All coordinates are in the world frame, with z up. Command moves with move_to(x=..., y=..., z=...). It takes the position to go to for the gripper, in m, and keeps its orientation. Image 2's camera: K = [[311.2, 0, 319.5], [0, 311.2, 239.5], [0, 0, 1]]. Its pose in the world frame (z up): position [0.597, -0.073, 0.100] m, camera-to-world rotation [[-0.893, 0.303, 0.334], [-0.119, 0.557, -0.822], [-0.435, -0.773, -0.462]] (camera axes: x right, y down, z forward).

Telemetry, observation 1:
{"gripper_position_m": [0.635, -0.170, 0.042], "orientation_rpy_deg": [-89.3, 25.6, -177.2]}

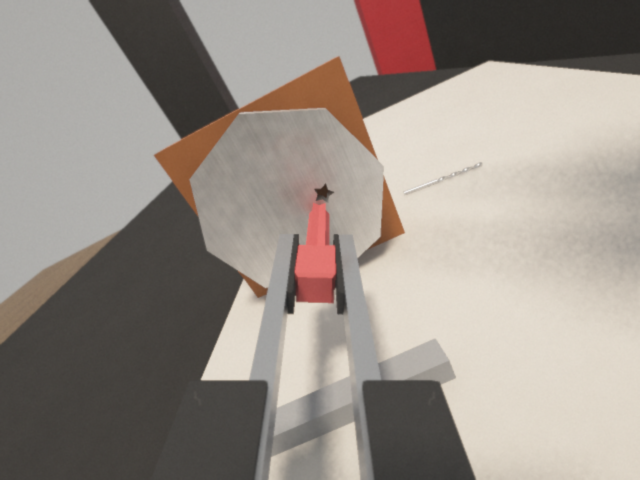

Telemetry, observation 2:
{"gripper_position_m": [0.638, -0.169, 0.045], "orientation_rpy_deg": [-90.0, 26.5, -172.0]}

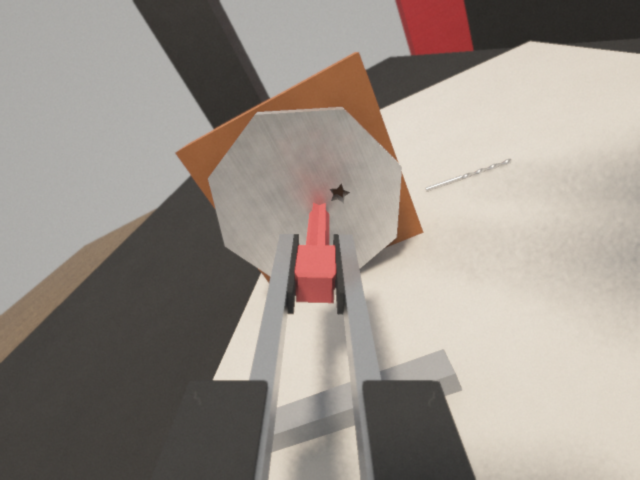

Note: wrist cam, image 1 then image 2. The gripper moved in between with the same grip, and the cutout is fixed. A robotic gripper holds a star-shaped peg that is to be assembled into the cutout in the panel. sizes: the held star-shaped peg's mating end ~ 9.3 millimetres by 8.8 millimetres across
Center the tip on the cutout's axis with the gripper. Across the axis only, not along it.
move_to(x=0.627, y=-0.171, z=0.048)
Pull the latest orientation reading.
[-90.0, 26.5, -172.0]
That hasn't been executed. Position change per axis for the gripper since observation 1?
[0.003, 0.001, 0.003]
